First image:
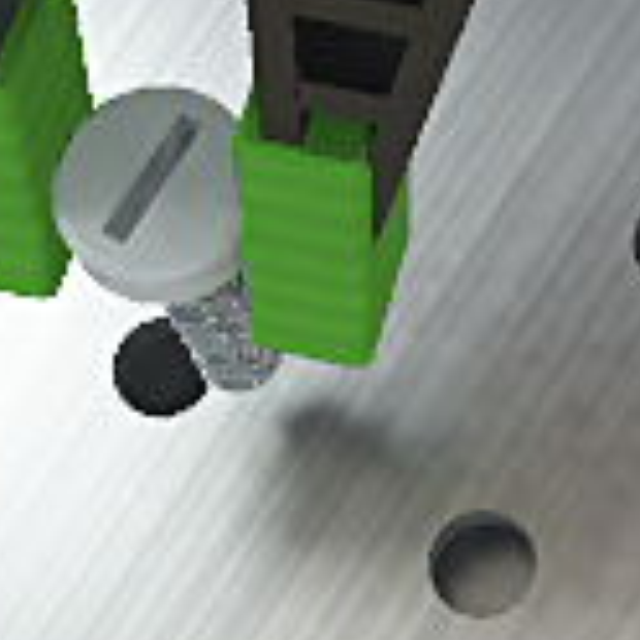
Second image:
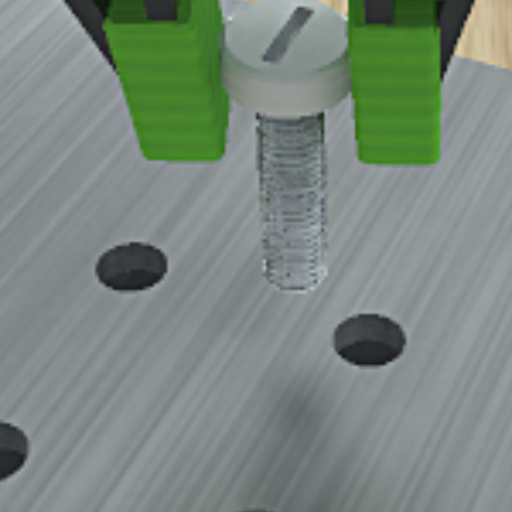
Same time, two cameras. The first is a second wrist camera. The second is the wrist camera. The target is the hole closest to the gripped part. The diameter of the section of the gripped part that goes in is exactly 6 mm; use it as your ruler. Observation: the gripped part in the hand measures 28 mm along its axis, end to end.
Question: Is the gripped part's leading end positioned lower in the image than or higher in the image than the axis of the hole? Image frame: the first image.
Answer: lower
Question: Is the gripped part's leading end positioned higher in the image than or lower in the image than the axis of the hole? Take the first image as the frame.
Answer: lower
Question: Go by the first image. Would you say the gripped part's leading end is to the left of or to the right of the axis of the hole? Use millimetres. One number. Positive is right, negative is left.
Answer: 7.0
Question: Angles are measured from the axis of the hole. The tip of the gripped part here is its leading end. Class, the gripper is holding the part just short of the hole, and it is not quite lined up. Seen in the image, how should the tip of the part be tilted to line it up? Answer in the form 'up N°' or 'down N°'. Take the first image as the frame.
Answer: up 2°
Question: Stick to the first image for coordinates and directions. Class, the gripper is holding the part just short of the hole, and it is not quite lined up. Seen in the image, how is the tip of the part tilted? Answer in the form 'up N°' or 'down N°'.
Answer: down 2°
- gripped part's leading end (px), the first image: [239, 351]
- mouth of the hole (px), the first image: [163, 367]
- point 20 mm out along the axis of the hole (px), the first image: [93, 276]
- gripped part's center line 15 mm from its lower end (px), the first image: [197, 268]
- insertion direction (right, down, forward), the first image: [0.09, 0.27, 0.96]
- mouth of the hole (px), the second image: [369, 339]
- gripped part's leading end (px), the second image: [295, 272]
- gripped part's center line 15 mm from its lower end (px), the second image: [291, 155]
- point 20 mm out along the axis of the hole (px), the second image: [373, 186]
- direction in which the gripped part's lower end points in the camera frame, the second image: [-0.06, 0.72, 0.69]
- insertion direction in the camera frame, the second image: [-0.06, 0.75, 0.66]
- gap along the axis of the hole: 8.8 mm
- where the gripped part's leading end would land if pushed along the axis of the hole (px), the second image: [296, 336]
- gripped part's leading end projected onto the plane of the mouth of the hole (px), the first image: [262, 387]
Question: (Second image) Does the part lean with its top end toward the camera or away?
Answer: toward
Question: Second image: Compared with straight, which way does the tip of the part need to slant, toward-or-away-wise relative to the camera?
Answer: Toward the camera
